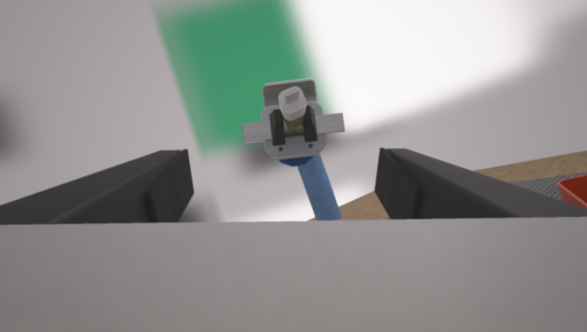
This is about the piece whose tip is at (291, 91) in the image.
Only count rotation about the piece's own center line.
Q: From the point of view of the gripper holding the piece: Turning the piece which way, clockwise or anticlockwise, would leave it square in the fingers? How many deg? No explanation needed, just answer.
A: Anticlockwise, 17°
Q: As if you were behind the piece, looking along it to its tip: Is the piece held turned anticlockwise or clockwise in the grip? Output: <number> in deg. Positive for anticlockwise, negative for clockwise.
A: -17
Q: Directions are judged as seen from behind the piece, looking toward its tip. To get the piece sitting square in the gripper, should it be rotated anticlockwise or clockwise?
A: Anticlockwise
